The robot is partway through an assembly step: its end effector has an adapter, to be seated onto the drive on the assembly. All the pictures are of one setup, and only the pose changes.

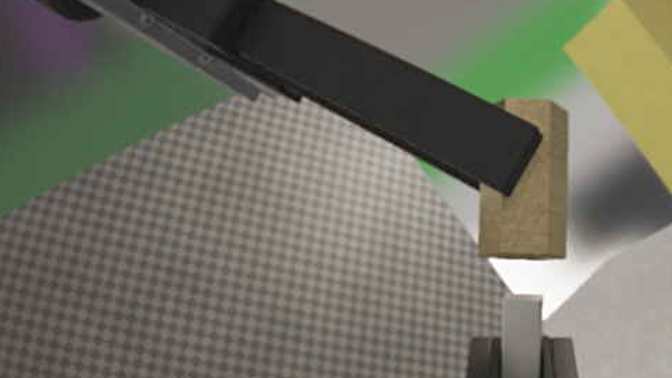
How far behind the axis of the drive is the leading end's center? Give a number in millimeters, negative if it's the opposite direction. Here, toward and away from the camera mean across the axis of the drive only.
+1.4
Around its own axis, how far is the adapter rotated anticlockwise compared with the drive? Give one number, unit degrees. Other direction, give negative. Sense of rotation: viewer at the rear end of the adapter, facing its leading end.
-21
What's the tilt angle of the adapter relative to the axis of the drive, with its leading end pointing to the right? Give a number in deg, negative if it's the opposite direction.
-1
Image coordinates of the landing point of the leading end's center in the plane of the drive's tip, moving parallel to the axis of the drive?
(521, 295)
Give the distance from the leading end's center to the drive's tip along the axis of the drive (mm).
9.4

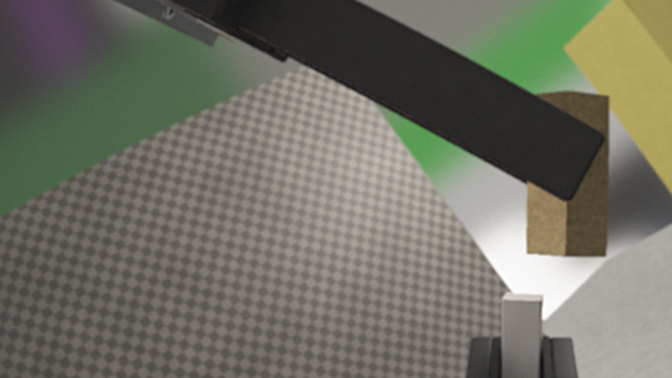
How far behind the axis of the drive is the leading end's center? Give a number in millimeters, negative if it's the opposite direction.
-1.8
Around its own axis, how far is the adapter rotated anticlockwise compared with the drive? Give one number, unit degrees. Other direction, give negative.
+1
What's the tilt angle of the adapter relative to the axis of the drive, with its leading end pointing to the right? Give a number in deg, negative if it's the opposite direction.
0
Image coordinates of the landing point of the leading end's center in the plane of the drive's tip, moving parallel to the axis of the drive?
(565, 298)
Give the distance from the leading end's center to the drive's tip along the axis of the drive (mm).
10.8

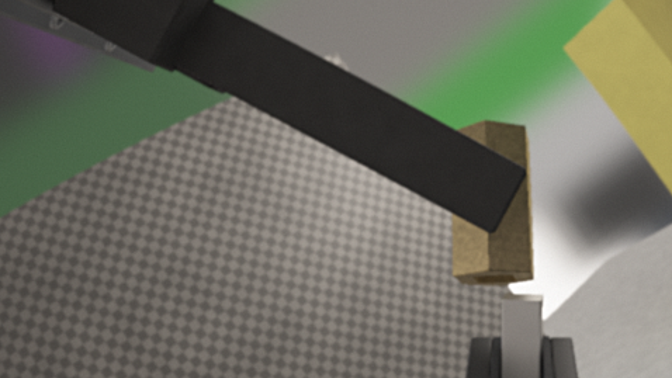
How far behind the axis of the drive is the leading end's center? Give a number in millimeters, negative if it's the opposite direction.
+0.6
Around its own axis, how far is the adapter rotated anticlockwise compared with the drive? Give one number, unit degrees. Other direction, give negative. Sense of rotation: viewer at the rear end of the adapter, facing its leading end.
+1
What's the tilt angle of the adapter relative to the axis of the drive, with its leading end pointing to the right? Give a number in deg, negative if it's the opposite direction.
+3
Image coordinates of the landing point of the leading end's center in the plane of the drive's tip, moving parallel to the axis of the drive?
(494, 295)
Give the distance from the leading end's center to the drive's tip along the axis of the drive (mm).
4.1
